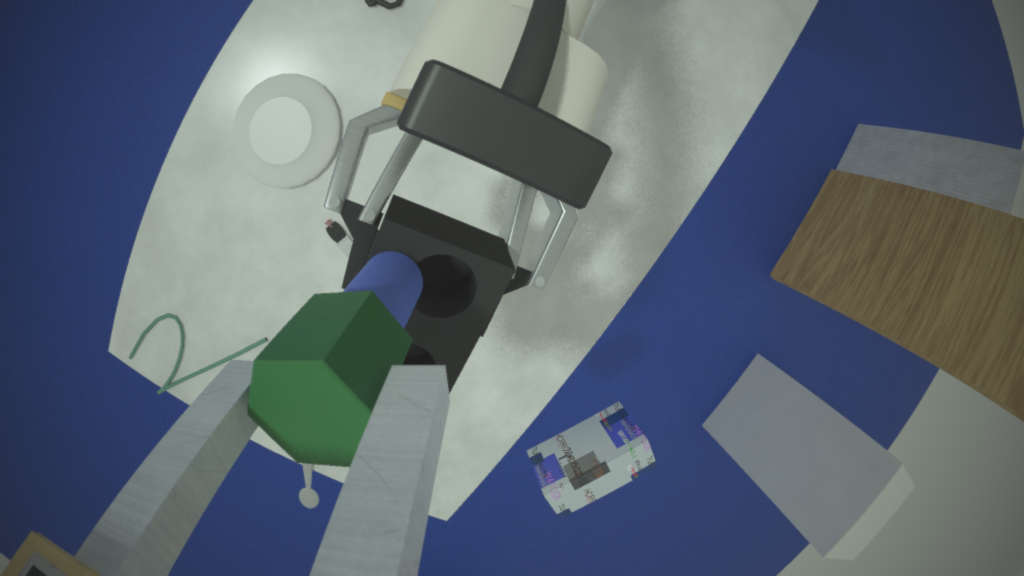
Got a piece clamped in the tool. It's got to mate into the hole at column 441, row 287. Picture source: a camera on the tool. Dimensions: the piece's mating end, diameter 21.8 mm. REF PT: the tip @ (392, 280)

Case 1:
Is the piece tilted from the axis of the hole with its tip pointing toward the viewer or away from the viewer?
Away
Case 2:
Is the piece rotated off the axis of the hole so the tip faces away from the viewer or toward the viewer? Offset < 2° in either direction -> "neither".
Away
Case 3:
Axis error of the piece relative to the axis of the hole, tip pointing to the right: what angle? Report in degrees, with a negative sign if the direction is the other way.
10
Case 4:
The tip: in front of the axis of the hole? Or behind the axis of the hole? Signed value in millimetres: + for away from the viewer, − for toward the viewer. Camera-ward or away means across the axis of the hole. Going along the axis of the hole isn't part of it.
-2.1
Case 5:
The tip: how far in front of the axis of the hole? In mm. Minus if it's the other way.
2.1
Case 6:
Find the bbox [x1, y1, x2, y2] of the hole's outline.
[405, 254, 476, 317]
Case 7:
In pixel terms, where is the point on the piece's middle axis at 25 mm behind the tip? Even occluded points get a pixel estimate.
(371, 312)
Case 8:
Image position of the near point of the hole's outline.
(445, 254)
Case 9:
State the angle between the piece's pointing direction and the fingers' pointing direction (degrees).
0
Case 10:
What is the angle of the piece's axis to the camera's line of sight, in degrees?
28
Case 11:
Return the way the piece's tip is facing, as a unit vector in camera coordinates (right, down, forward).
[0.01, -0.40, 0.92]
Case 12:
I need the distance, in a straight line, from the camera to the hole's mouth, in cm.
15.7 cm
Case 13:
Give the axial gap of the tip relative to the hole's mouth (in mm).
2.1
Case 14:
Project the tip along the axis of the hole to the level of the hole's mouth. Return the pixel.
(393, 278)
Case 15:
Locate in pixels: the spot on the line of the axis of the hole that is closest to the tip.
(441, 290)
